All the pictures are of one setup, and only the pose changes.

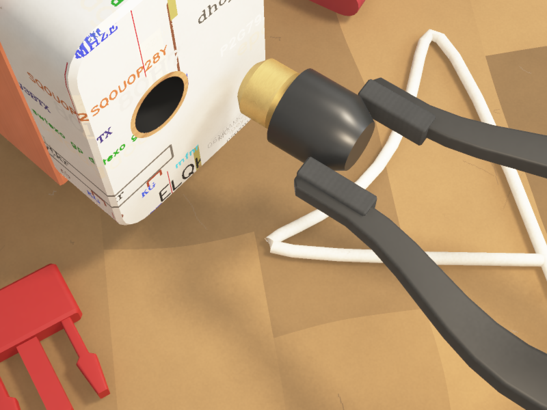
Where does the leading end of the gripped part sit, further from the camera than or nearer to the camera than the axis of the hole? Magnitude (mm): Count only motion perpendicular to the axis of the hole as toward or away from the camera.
22.9 mm further
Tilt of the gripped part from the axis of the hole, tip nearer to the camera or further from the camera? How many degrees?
4.1 degrees nearer
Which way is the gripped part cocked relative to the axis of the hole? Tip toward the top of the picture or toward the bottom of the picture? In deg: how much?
6.2 degrees down
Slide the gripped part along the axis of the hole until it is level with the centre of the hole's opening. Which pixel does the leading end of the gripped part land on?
(233, 69)

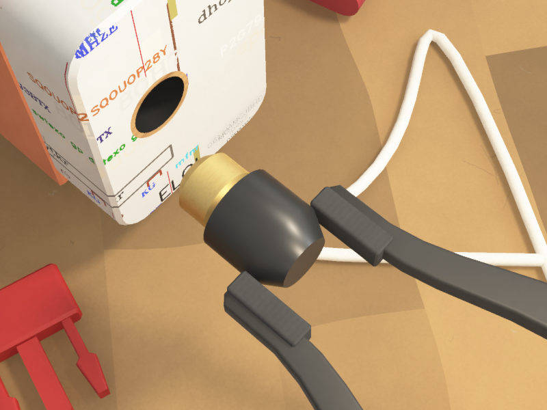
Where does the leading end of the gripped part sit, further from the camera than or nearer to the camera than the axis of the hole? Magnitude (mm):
0.6 mm nearer
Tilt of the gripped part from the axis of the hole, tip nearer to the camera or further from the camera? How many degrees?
0.0 degrees
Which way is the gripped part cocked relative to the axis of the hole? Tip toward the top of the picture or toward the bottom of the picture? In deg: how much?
0.0 degrees
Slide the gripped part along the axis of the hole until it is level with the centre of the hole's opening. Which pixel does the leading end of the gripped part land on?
(139, 129)

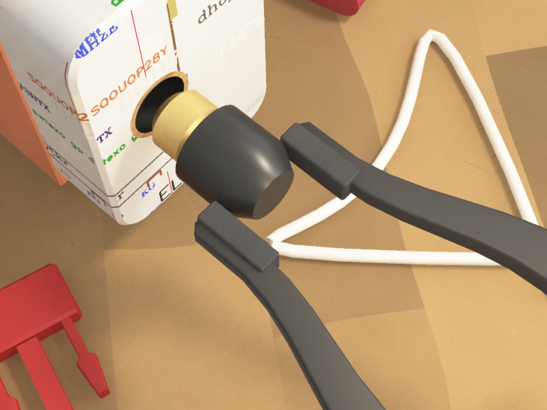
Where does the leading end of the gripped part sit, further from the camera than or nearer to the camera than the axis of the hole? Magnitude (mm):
0.0 mm
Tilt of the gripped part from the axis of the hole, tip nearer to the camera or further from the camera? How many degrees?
0.0 degrees
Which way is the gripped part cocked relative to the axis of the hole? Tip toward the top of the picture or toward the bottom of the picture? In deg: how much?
0.0 degrees
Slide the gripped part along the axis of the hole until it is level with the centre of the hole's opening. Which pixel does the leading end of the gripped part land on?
(159, 104)

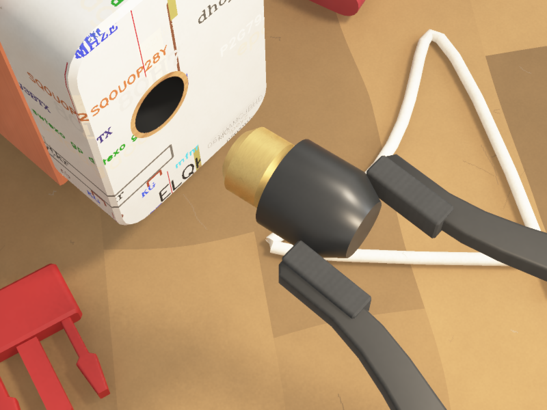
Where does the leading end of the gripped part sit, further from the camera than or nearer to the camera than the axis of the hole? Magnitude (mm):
8.4 mm nearer
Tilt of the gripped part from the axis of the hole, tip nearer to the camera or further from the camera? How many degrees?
2.4 degrees nearer
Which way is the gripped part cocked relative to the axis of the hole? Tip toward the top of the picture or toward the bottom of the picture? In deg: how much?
6.6 degrees down
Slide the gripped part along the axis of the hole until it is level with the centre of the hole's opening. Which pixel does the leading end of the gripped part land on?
(153, 87)

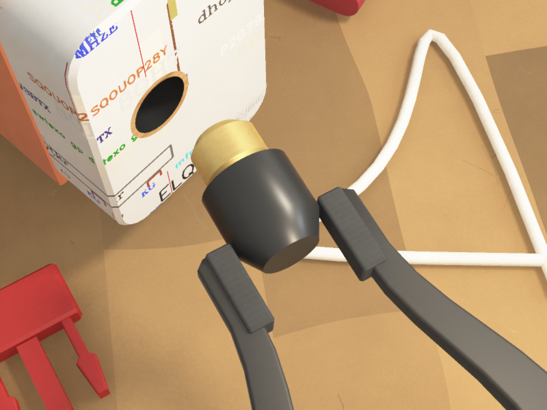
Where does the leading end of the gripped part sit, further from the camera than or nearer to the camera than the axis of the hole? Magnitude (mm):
6.7 mm nearer
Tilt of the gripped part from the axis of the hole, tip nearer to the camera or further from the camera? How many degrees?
3.7 degrees further
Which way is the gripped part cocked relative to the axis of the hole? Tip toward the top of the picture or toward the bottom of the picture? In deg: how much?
18.2 degrees up
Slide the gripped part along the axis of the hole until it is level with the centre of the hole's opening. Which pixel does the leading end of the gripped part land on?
(157, 88)

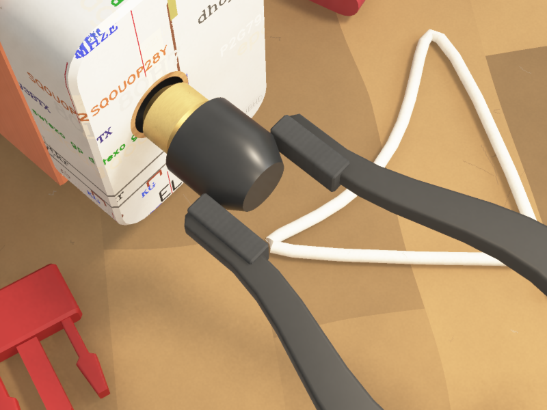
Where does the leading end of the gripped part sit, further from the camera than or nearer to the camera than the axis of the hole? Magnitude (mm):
0.0 mm
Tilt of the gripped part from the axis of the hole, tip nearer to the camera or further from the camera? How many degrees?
0.0 degrees
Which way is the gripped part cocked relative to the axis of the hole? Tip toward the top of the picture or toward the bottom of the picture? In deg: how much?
0.0 degrees
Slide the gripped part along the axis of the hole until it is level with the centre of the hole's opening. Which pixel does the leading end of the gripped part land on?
(159, 104)

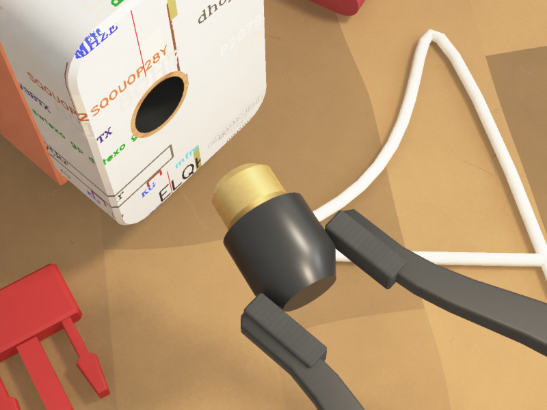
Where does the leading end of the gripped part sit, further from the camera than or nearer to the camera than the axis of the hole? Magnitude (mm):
6.8 mm further
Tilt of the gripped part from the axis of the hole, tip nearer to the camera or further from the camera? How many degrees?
2.7 degrees further
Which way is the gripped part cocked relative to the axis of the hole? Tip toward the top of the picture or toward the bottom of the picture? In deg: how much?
17.5 degrees up
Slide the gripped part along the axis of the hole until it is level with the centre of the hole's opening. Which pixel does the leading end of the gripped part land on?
(163, 119)

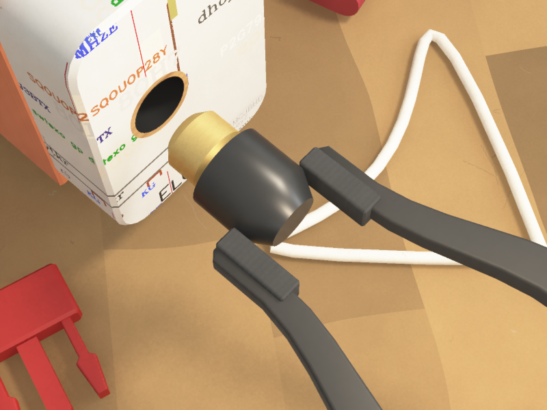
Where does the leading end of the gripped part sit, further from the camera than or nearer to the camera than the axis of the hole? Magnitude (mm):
3.5 mm nearer
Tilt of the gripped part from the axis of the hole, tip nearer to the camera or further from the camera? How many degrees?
4.9 degrees nearer
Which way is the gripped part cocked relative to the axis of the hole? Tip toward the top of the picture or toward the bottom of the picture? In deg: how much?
1.1 degrees up
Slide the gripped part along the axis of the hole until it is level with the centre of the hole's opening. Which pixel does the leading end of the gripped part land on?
(151, 105)
